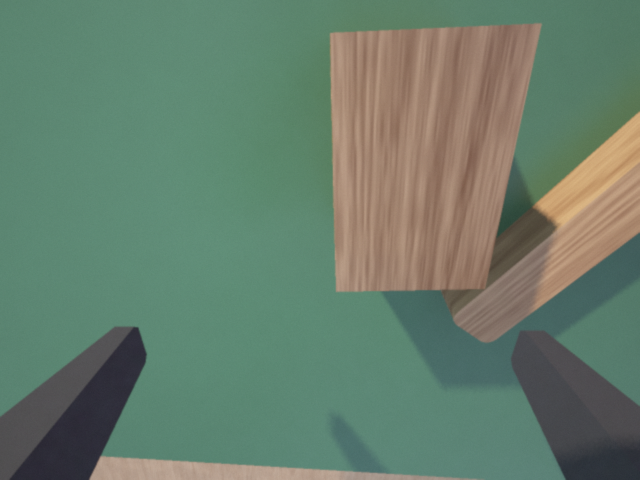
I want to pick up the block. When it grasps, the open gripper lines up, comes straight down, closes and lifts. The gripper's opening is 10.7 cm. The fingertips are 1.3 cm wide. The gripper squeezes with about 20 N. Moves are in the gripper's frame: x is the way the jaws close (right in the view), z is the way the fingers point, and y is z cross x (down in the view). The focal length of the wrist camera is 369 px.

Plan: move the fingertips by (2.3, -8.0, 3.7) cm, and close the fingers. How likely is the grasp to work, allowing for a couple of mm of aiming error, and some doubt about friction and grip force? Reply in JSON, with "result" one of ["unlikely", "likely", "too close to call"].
{"result": "likely"}

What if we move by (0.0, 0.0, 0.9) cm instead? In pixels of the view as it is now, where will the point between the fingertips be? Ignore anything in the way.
(327, 321)

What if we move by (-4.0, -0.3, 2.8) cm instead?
(212, 276)

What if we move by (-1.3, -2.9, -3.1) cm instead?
(256, 347)

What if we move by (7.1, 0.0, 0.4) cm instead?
(570, 335)
